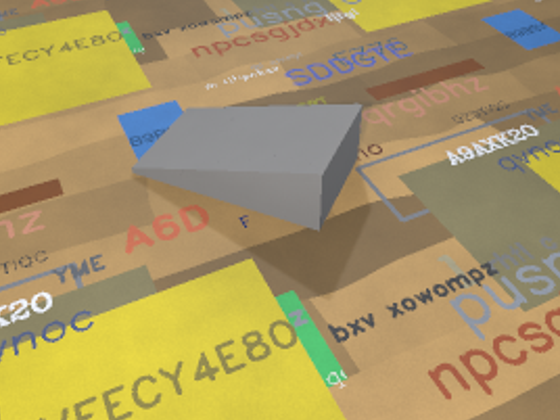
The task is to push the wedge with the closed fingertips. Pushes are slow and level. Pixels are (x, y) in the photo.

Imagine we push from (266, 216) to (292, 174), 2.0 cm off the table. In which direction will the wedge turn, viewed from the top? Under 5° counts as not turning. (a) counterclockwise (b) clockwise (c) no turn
a
